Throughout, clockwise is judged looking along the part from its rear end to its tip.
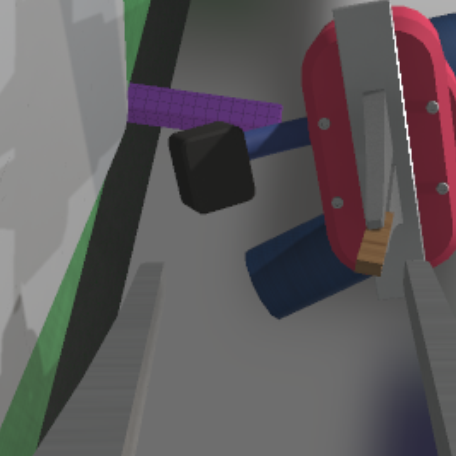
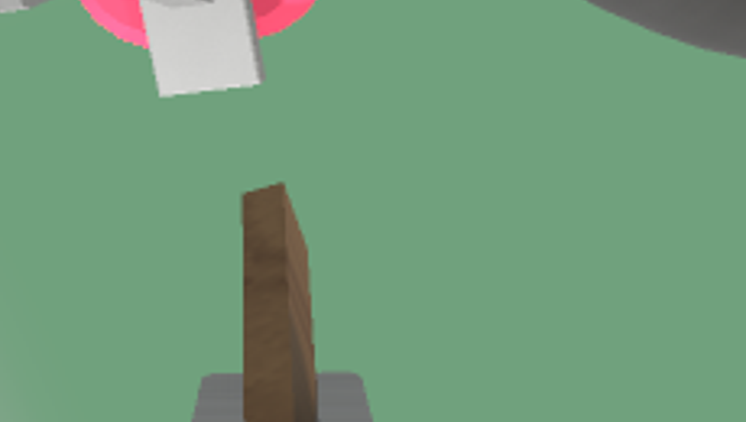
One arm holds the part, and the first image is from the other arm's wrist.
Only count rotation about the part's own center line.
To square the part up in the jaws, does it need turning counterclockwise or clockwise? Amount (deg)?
clockwise, 17 deg

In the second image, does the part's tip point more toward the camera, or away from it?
away
